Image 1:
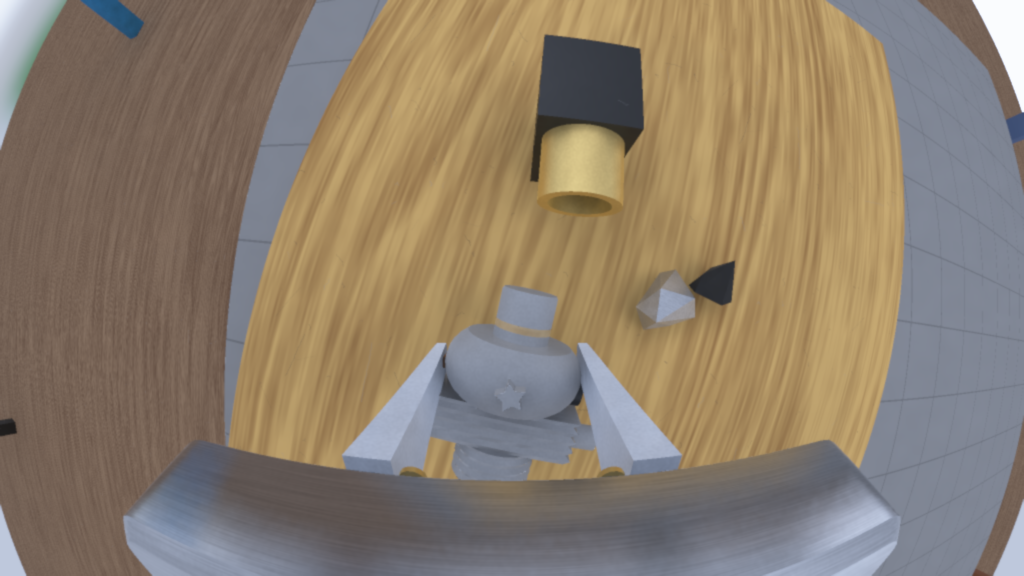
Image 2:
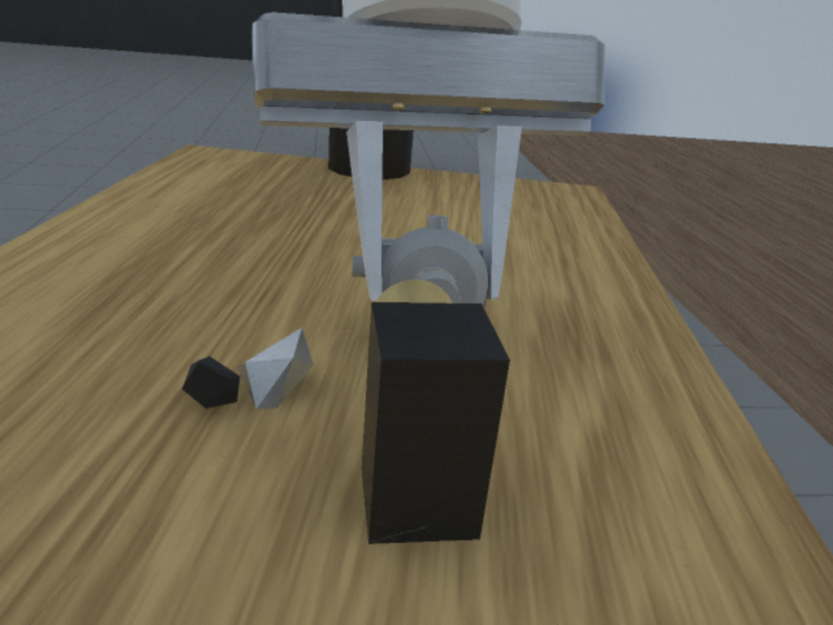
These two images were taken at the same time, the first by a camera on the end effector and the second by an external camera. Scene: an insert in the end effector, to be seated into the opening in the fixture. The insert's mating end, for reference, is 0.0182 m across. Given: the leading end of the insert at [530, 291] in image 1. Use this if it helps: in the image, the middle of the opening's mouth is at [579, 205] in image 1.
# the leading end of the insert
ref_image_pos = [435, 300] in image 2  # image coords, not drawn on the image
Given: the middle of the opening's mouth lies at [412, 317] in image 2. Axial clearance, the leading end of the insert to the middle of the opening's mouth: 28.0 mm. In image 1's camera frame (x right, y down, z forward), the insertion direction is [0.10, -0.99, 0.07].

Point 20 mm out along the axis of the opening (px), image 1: [575, 267]
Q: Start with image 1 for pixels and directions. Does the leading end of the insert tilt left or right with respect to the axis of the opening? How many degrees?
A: Right, 8°
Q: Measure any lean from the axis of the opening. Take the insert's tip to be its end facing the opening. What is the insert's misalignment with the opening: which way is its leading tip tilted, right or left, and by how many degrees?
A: Right, 8 degrees
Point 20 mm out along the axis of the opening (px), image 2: [405, 292]
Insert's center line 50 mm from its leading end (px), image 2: [429, 268]
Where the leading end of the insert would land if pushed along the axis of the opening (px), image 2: [449, 336]
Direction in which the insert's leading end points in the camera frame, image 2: [0.03, 0.30, -0.95]
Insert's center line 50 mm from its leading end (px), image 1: [498, 430]
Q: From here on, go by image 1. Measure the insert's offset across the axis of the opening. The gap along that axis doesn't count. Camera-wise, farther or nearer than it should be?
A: Farther
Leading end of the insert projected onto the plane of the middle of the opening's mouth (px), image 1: [538, 206]
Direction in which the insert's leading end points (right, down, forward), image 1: [0.21, -0.97, -0.09]
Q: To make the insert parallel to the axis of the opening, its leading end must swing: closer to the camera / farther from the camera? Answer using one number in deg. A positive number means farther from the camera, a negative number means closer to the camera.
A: +8
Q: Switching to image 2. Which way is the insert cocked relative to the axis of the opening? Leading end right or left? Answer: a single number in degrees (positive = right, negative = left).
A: -3
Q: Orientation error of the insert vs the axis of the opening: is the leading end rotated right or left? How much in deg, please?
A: Left, 3°
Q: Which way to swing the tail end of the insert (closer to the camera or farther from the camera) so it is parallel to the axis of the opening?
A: Closer
